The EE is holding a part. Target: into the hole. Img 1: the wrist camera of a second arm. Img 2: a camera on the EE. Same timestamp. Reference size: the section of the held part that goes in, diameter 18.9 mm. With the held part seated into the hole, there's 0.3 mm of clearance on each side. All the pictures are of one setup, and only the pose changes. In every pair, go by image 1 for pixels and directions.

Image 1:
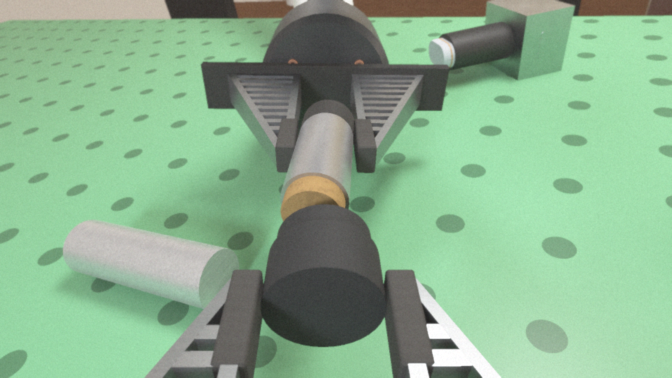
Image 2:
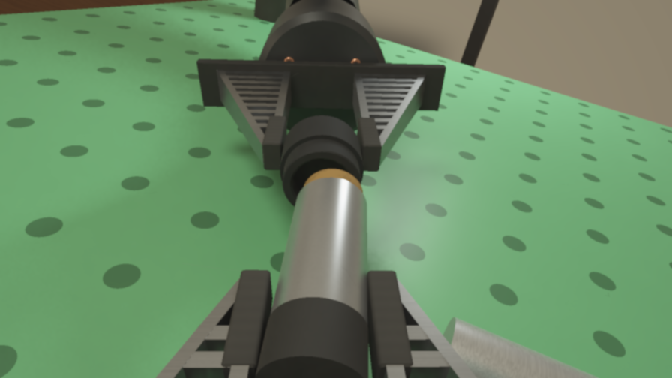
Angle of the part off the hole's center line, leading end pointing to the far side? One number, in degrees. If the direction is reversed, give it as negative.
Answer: -1.5
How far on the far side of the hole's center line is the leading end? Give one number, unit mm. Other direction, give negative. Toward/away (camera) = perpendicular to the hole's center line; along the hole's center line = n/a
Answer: -2.3
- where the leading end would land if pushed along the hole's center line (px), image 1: (311,234)

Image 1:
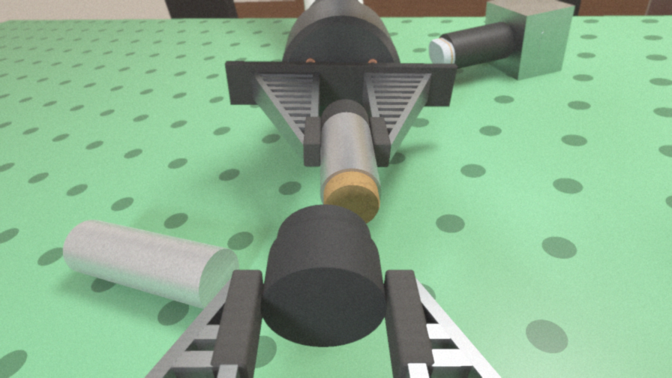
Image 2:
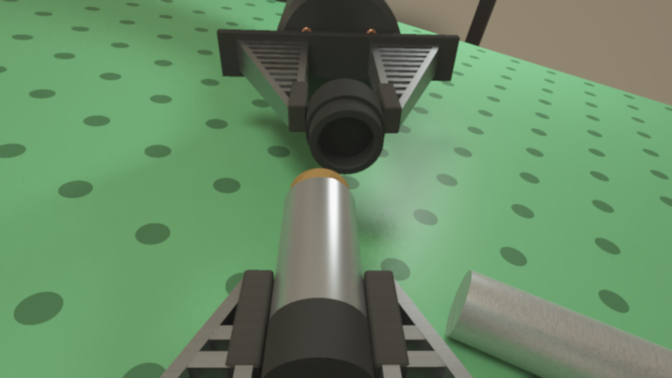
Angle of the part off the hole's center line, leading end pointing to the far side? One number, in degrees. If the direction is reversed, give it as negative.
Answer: 0.0
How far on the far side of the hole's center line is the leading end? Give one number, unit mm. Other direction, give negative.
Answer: 5.7
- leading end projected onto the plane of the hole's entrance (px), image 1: (355,253)

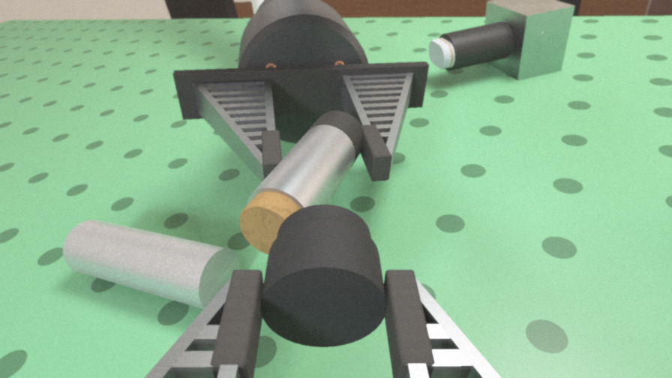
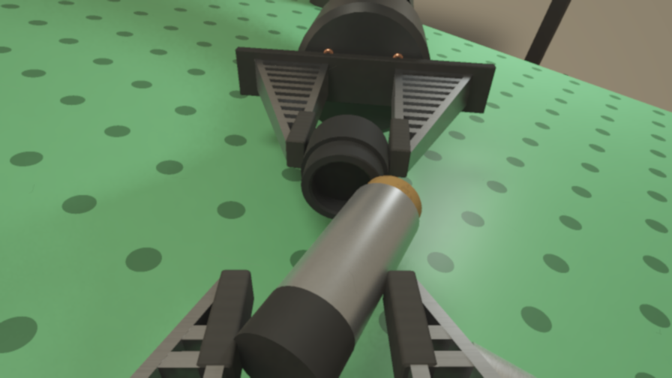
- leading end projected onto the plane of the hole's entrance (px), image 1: (265,240)

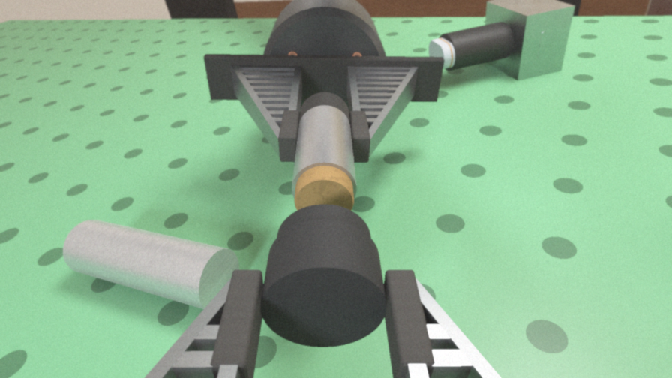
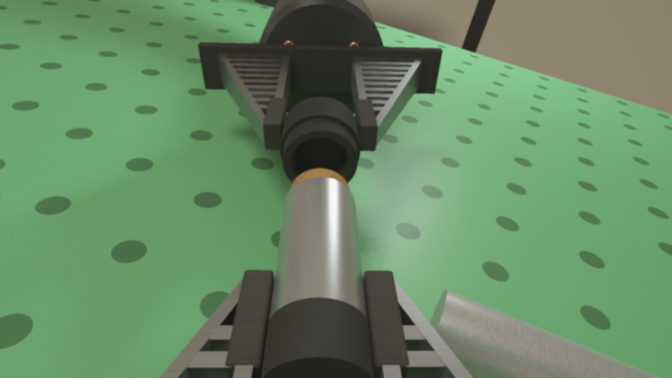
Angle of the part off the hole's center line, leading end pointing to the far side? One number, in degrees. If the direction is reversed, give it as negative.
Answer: 0.0
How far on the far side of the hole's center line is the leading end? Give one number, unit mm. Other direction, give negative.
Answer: 0.0
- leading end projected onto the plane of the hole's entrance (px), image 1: (324,240)

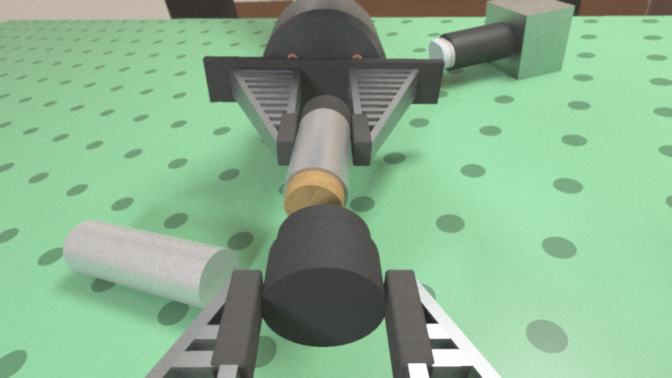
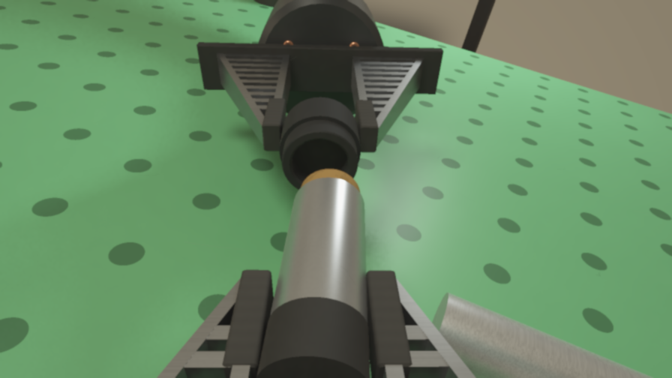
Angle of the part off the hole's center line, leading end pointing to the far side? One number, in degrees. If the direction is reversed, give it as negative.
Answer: 0.3
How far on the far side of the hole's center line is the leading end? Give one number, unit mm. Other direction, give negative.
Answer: 0.7
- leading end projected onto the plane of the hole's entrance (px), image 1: (312,242)

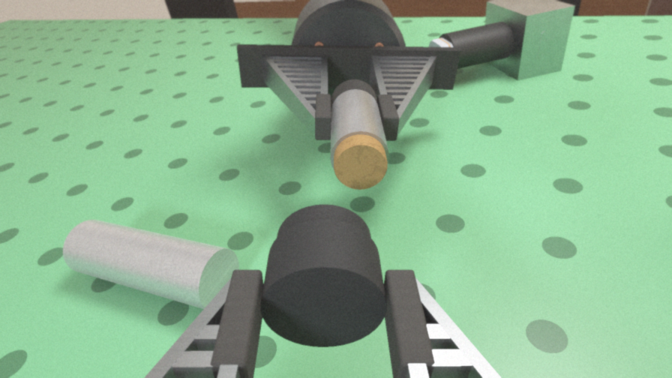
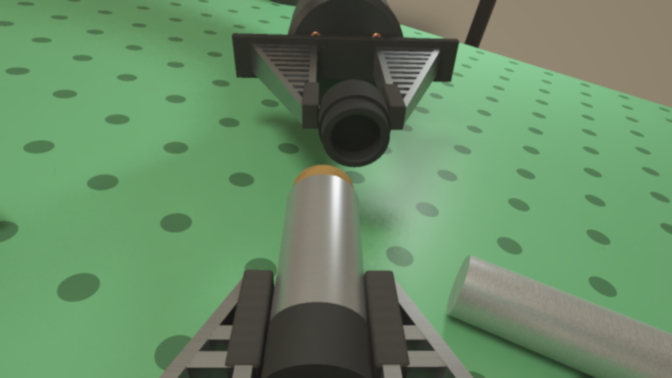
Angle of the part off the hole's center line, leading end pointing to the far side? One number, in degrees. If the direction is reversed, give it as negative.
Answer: -2.7
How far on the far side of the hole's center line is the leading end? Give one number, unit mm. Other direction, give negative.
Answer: -0.5
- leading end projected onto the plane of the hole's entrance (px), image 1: (369,236)
